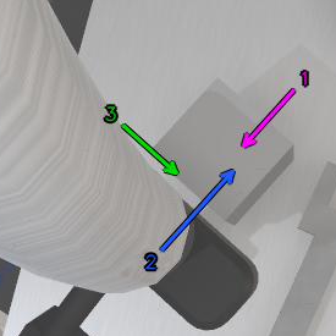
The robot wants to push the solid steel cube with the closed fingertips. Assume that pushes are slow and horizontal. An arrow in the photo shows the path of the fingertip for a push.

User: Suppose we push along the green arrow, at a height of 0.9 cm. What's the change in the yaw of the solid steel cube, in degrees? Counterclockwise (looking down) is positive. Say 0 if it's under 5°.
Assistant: 33
